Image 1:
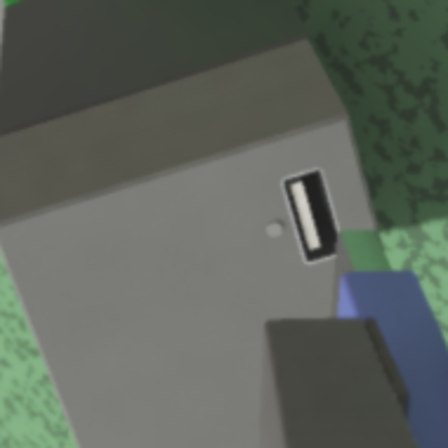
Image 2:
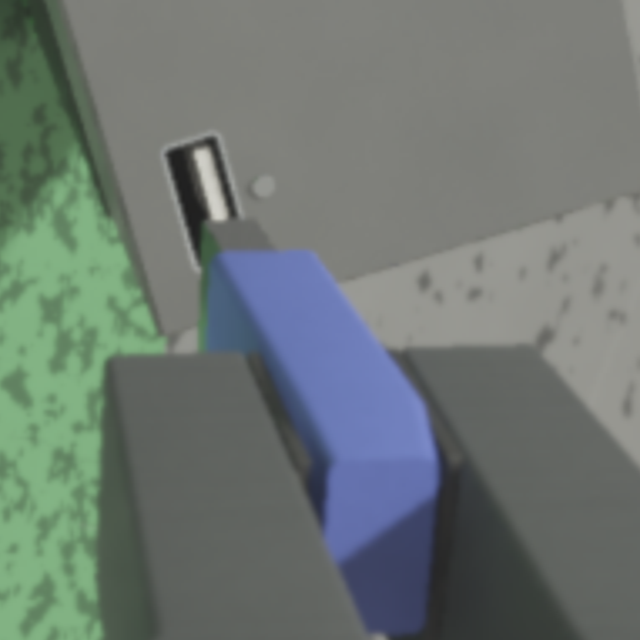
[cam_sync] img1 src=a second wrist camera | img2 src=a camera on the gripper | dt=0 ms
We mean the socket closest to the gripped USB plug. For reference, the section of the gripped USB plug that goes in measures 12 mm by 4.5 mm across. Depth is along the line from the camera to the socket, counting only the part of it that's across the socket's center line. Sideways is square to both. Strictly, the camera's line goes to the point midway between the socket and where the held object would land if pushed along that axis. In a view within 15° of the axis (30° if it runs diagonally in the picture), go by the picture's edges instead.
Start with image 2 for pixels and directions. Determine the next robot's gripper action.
Tilt the gripped USB plug's back end 3° away from the camera, pivoting on its leading end. Roll it 17° counterclockwise, as seen from its back end. Shift the gripped USB plug 1.7 mm right. Then guide it straight in.
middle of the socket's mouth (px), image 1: (313, 216)
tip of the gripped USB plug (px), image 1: (352, 273)
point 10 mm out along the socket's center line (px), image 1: (326, 250)
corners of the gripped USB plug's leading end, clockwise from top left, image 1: (337, 229), (375, 228), (367, 316), (330, 317)
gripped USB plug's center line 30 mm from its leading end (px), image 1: (408, 423)
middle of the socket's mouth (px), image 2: (206, 202)
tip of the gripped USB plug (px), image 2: (226, 285)
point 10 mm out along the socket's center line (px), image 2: (228, 245)
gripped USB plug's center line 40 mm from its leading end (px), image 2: (352, 505)
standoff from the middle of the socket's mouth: 17.5 mm
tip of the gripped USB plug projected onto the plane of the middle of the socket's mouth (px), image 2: (188, 208)
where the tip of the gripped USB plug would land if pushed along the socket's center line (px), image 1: (326, 212)
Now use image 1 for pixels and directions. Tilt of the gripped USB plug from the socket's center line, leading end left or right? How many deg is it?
right, 1°
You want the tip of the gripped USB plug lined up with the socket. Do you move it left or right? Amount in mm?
left, 1.7 mm
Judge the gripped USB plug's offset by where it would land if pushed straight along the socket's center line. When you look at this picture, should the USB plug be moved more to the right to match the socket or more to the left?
left
